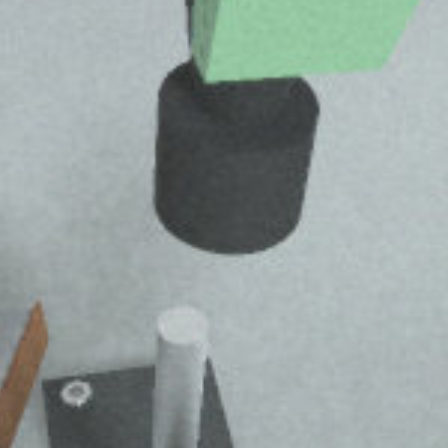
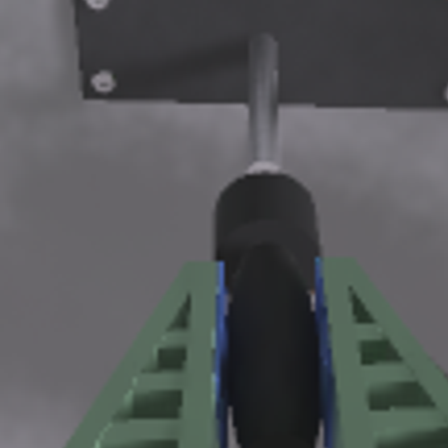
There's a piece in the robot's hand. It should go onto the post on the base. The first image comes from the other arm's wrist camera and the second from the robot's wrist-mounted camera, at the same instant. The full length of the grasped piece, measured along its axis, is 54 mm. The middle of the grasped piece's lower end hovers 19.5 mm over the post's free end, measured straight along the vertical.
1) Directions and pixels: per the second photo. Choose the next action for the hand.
Shift the piece 0.40 cm away from the viewer. Then slide it straight on.
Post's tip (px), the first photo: [183, 325]
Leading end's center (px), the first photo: [228, 203]
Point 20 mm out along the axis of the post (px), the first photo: [192, 203]
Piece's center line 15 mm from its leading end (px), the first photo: [240, 96]
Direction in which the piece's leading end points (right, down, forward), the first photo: [-0.16, 0.72, 0.68]
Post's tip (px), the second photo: [264, 176]
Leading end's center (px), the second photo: [265, 214]
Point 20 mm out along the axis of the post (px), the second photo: [264, 237]
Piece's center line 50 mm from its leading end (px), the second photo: [277, 434]
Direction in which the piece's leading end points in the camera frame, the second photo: [-0.05, -0.63, 0.77]
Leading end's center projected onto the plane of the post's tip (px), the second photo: [264, 155]
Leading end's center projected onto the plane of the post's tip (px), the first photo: [216, 320]
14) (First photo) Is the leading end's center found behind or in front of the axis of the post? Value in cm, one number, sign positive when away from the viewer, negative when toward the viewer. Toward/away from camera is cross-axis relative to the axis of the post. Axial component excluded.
+0.11
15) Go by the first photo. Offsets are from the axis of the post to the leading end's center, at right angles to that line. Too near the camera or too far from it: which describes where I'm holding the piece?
Too far from it.
